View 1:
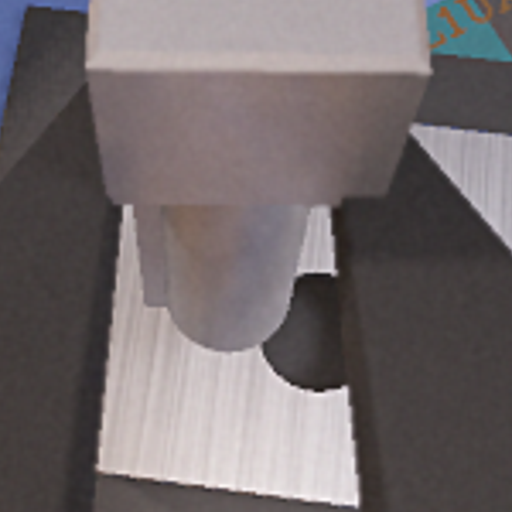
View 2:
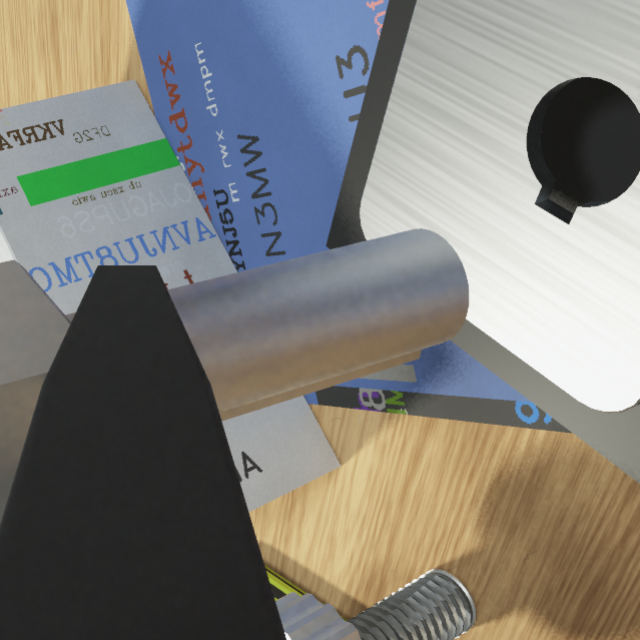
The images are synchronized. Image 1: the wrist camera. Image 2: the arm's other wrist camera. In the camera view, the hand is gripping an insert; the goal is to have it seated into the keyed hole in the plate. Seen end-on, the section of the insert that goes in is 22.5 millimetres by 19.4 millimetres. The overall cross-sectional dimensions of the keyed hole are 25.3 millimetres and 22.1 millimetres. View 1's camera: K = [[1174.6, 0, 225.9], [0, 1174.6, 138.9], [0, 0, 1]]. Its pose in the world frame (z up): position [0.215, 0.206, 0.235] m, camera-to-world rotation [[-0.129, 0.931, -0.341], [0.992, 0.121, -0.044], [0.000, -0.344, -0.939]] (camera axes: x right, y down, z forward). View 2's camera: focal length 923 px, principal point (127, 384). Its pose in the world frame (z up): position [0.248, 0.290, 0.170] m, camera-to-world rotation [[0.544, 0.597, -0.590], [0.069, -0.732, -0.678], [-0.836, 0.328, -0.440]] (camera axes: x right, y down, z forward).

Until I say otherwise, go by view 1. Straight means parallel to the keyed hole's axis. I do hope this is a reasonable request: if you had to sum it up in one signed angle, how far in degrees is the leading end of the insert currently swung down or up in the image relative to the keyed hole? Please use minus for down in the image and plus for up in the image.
-6.0°
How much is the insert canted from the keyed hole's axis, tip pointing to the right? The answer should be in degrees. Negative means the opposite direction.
-1.4
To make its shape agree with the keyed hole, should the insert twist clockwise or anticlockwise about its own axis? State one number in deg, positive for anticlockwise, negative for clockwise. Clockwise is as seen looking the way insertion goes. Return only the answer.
-7.4
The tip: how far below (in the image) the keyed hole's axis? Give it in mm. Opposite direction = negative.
0.6
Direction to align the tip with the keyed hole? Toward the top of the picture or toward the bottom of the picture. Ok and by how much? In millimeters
0.6 mm up
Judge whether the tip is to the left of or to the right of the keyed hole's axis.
Left
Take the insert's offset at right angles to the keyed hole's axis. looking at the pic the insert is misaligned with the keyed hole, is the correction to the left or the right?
to the right
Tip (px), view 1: (227, 291)
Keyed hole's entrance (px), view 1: (318, 331)
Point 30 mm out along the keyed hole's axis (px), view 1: (332, 295)
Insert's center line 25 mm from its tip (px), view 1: (232, 231)
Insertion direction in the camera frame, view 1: [0.00, 0.34, 0.94]
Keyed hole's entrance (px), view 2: (582, 143)
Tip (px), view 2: (424, 286)
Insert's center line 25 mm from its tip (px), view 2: (301, 321)
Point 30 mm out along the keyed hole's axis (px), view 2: (464, 184)
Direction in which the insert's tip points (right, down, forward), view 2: [0.89, -0.25, 0.38]
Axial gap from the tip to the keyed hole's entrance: 35.2 mm
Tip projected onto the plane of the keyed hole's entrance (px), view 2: (558, 232)
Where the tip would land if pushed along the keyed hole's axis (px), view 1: (227, 334)
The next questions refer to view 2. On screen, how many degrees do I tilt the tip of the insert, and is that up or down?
4.9°, up
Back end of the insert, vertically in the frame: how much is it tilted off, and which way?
4.9°, up
